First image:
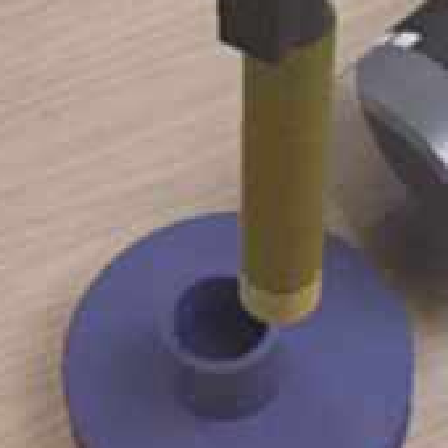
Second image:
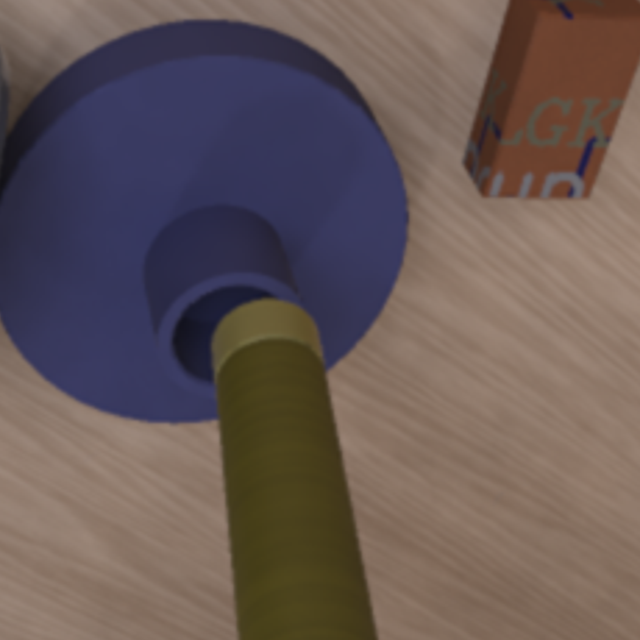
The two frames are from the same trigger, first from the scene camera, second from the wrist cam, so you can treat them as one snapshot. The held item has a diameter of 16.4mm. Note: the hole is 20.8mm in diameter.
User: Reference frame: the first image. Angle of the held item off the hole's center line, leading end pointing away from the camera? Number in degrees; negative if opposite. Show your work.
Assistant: If it were straight, the held item would be seen about 30° from end-on
It's seen about 35° from end-on
Its rear end leans 35 - 30 = 5° farther from the camera, so its leading end points closer to the camera
Answer: -5
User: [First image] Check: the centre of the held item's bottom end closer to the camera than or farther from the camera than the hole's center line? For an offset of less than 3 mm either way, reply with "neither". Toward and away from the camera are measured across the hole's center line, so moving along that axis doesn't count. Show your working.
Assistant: The first image: leading end at x=279, y=293, hole at x=220, y=317
The second image: leading end at x=264, y=340, hole at x=232, y=338
Let g be the gap along the axis, d the offset away from the first image's camera, and s the offset to the right in the first image
s ≈ 12.6 mm
In the first image it looks 3.9 mm out along the axis: 0.5 g + 0.87 d - 0.02 s = 3.9
In the second image it looks 4.6 mm across the axis (right is positive): -0.98 d - 0.22 s = 4.6
Solving: g = 21.4 mm, d = -7.5 mm
Answer: closer
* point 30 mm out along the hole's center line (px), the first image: x=214, y=243
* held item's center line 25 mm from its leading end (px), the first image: x=282, y=219
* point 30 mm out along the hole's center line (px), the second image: x=262, y=447
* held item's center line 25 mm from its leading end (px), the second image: x=279, y=443
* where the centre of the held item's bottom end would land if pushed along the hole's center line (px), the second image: x=241, y=265
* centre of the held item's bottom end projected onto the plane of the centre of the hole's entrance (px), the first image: x=281, y=344
